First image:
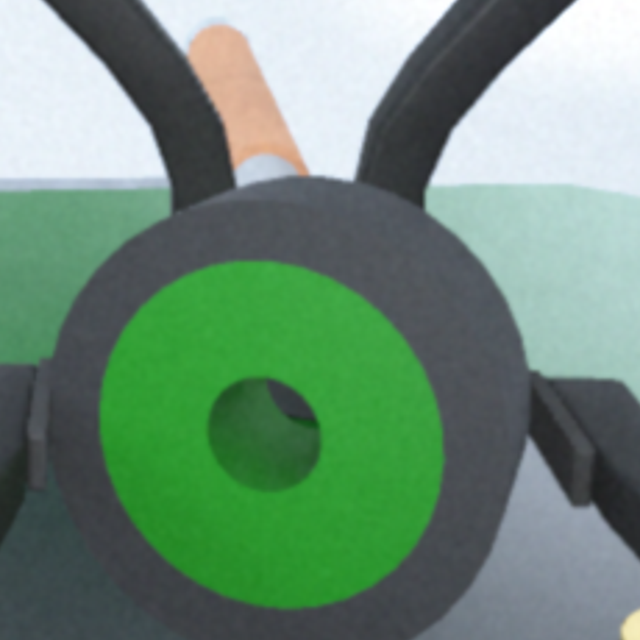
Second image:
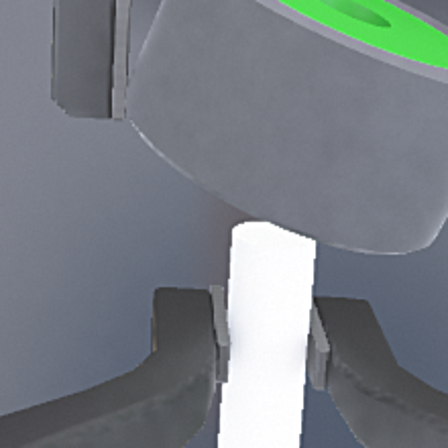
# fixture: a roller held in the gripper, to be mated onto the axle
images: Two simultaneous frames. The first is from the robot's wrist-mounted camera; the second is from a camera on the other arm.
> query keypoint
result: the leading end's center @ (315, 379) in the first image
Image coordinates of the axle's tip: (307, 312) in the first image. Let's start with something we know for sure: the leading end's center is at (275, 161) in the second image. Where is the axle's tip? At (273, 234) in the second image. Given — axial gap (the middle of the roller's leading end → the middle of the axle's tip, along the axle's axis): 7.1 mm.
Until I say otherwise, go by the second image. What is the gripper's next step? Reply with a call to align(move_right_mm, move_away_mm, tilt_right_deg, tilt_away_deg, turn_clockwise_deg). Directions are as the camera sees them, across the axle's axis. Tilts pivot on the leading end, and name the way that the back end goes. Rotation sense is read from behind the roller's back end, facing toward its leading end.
align(0.4, -3.5, -20, 6, 0)
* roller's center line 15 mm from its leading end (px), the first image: (274, 423)
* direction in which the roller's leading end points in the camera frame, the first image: [0.40, -0.04, 0.92]
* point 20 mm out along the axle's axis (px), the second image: (287, 48)
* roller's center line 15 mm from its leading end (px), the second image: (335, 37)
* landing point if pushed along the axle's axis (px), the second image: (270, 224)
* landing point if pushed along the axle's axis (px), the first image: (306, 349)

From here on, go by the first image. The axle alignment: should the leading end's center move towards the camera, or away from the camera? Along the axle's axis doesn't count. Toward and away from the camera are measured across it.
towards
